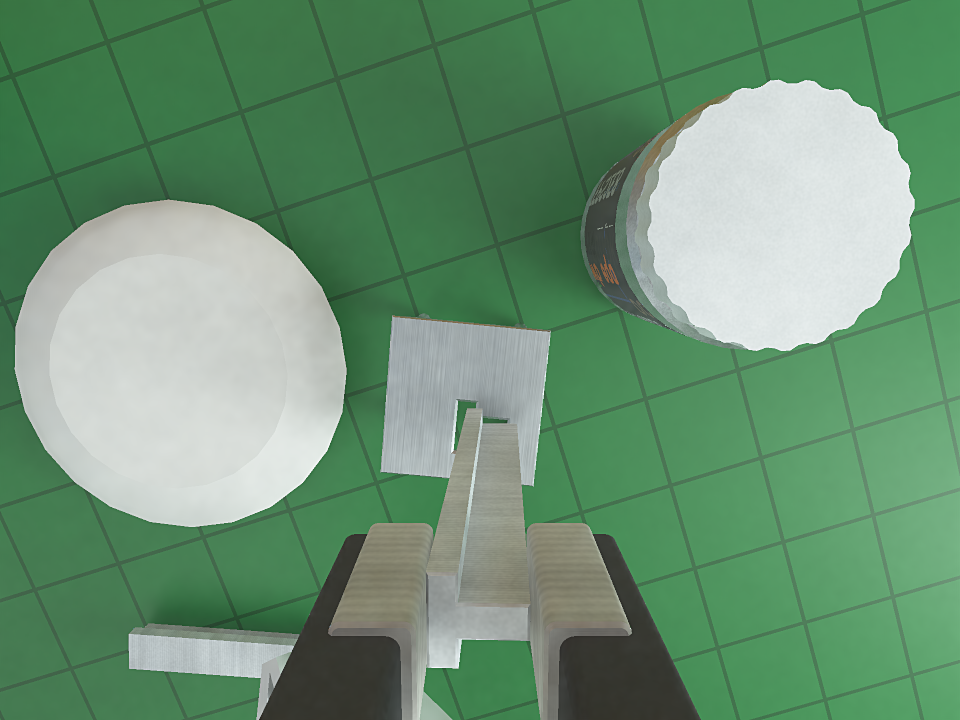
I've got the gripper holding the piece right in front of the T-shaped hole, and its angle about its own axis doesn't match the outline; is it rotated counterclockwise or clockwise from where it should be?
It's rotated 5° counterclockwise from where it should be.
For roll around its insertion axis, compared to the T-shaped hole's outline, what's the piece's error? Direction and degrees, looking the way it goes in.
Counterclockwise 5°
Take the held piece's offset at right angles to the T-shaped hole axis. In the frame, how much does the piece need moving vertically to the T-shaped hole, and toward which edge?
1 mm, toward the bottom edge
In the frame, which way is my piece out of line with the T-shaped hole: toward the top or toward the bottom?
top
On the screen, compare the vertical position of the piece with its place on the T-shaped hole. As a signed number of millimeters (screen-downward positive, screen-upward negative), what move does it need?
+1 mm
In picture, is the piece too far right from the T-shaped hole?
Yes
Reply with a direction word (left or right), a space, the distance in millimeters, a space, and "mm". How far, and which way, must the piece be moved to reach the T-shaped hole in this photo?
left 3 mm
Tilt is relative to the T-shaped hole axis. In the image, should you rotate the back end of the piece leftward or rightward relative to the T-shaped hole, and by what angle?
Rightward, 2°
